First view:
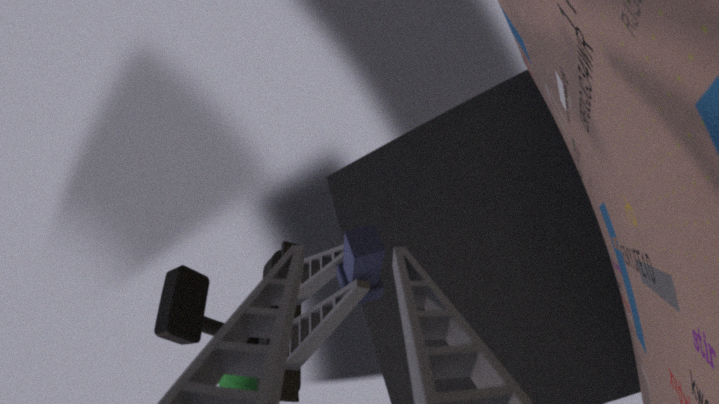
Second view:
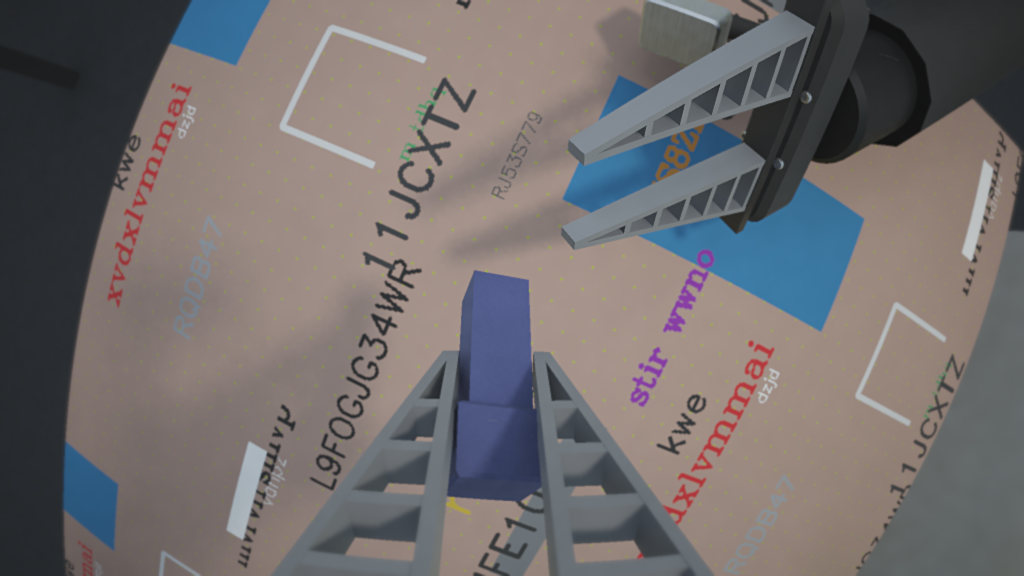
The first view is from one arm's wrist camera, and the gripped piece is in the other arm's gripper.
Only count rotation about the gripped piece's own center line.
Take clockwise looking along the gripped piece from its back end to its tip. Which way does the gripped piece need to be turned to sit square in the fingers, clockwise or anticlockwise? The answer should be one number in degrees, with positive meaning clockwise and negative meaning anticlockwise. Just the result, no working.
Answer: -15

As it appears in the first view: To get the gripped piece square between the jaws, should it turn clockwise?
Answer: yes

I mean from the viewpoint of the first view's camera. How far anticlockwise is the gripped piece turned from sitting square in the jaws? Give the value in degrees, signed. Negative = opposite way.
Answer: 15
